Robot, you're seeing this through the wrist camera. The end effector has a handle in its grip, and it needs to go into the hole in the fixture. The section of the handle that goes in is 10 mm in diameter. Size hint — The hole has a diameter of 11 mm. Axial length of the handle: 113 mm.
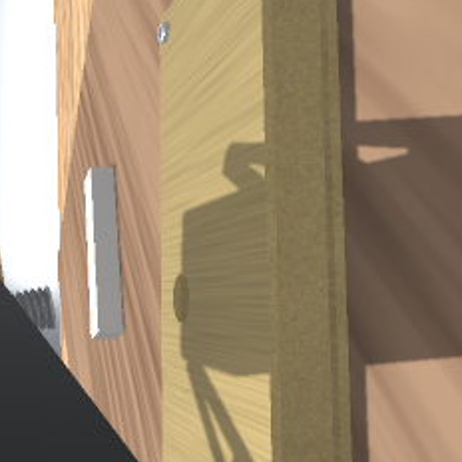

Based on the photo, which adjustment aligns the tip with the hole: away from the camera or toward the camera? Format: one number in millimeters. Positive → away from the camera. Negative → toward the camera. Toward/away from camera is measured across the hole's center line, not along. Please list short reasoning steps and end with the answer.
Tip at (51, 307), hole at (180, 298)
Gap along the axis ≈ 28.9 mm
Pushed straight in, it lands at (186, 311)
Its miss has a component of 5.2 px toward the camera
Scale that way ≈ 1.52 px/mm
Offset = 5.2 / 1.52 = 3.4 mm
Answer: 3.4
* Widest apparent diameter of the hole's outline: 49 px
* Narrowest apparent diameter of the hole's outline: 16 px
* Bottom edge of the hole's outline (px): (181, 323)
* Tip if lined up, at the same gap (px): (50, 294)
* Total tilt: 10°
